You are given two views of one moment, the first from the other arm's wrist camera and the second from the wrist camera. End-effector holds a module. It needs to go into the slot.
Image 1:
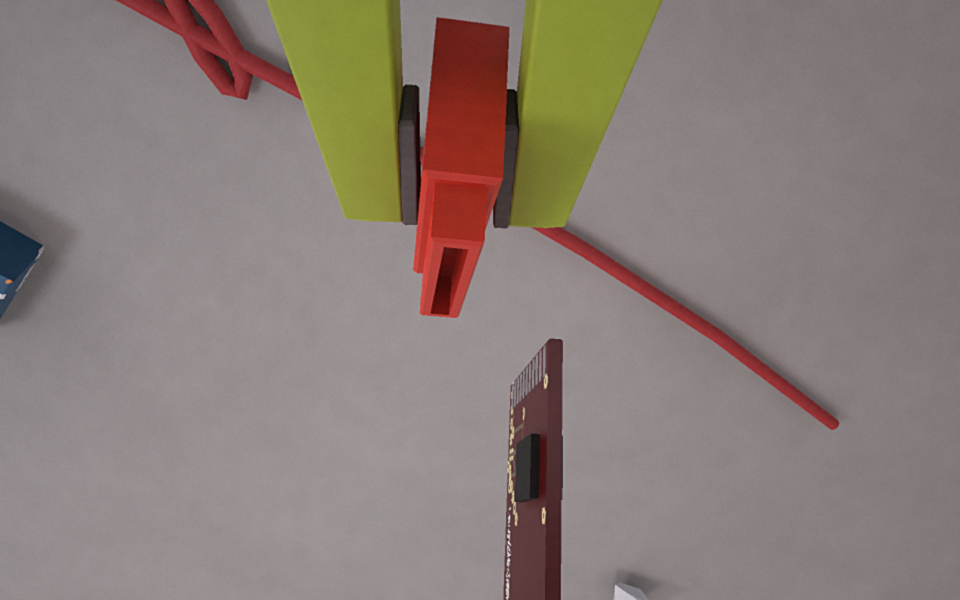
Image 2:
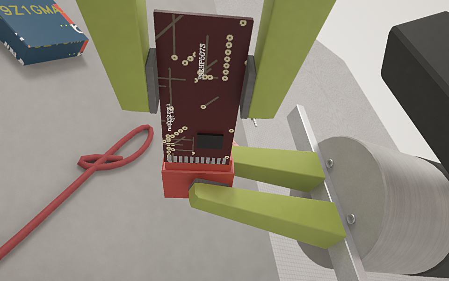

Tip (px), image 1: (533, 364)
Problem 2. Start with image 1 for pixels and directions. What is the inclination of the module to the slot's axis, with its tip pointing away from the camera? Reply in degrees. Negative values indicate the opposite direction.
1.2
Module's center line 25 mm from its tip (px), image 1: (528, 577)
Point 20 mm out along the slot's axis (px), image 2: (199, 119)
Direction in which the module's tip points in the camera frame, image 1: [0.05, -0.94, 0.34]
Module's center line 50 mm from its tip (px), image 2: (202, 42)
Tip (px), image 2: (196, 162)
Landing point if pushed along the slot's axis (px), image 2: (196, 176)
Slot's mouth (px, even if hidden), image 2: (198, 153)
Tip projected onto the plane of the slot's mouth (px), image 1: (535, 295)
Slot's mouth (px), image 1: (446, 285)
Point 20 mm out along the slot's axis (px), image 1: (435, 443)
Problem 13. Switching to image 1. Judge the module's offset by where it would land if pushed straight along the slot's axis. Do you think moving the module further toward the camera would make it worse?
No
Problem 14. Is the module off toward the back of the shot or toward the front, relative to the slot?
Toward the back
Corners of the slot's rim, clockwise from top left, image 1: (443, 246), (468, 249), (449, 315), (430, 313)
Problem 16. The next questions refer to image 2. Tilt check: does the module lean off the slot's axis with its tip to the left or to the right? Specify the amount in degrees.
Left, 1.2 deg
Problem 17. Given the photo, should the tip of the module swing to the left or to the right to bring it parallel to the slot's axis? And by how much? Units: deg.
Right, 1.2 deg
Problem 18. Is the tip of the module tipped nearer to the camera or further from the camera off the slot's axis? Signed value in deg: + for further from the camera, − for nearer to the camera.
-0.1
